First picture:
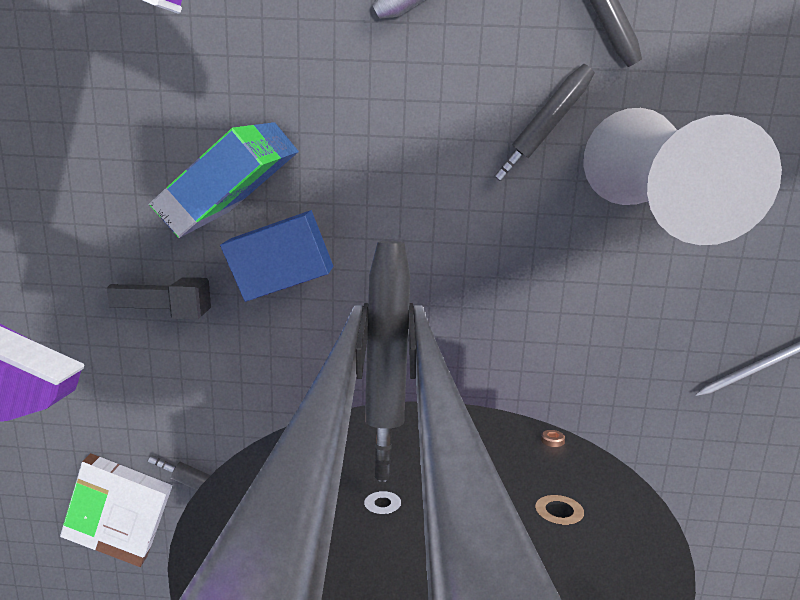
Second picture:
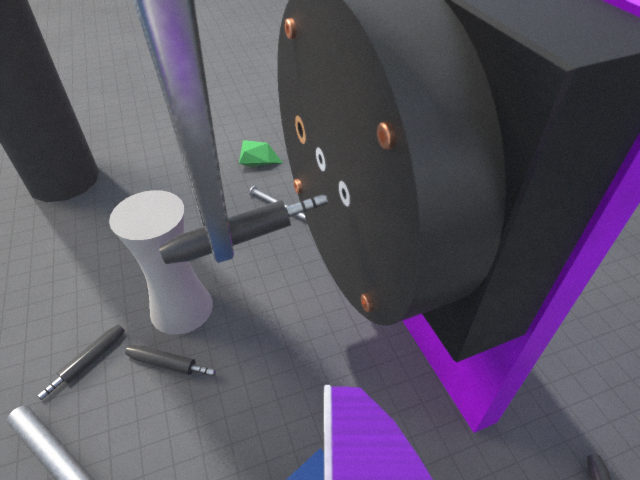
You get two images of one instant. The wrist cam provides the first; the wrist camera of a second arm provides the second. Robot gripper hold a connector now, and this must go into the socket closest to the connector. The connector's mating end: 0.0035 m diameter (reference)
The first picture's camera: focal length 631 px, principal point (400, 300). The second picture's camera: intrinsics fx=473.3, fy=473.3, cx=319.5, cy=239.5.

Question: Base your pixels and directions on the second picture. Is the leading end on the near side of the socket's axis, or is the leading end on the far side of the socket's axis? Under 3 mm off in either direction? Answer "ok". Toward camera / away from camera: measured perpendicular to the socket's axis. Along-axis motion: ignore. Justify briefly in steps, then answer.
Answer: The second picture: leading end at (326, 198), socket at (344, 193)
The first picture: leading end at (382, 479), socket at (382, 502)
Let g be the gap along the axis, d the offset away from the second picture's camera, and s the offset downward in the second picture
s ≈ 0.0 mm
In the second picture it looks 5.8 mm out along the axis: 0.94 g + 0.34 d = 5.8
In the first picture it looks 0.0 mm across the axis (right is positive): 0.79 d - 0.62 s = 0.0
Solving: g = 6.2 mm, d = 0.0 mm
So: ok
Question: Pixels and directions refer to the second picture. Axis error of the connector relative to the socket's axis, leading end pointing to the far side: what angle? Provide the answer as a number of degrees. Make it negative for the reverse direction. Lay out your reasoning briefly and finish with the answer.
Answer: If it were straight, the connector would be seen about 73° from end-on
It's seen about 79° from end-on
Its tail end leans 79 - 73 = 6° to the far side, so its leading end points to the near side
So: -6
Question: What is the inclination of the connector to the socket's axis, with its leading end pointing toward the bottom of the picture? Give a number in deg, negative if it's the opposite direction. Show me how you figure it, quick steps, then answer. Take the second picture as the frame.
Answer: Leading end at (326, 198)
50 mm back along its center line: (175, 251)
If it were straight, that would be at (170, 241)
The difference has a component of 10.4 px toward the bottom of the picture
At about 3.34 px/mm, that's 10.4 / 3.34 = 3.1 mm
Its tail end leans asin(3.1 / 50) = 4° that way, so its leading end points toward the top of the picture
So: -4
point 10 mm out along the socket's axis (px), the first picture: (382, 464)
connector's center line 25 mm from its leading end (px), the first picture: (386, 373)
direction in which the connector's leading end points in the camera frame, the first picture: [-0.04, 0.98, 0.19]
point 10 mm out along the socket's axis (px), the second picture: (315, 201)
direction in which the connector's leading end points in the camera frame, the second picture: [0.93, -0.34, 0.16]
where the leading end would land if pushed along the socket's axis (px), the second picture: (344, 193)
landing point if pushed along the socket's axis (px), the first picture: (382, 502)
